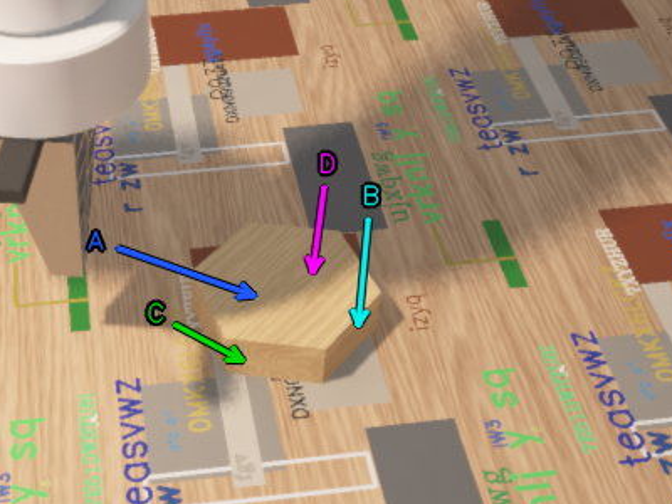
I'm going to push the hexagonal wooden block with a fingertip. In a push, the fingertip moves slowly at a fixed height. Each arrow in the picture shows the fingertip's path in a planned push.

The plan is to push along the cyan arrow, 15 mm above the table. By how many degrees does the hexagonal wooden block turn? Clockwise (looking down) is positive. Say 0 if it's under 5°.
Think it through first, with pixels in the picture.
The push goes from [368, 219] to [358, 324].
In the picture, it goes mostly down.
The center of mass is at [283, 299]. Projected to the push's height, it's at [284, 292].
The push's line passes right of the center of mass.
Pushing down, right of the center of mass, turns it clockwise.
Answer: 24
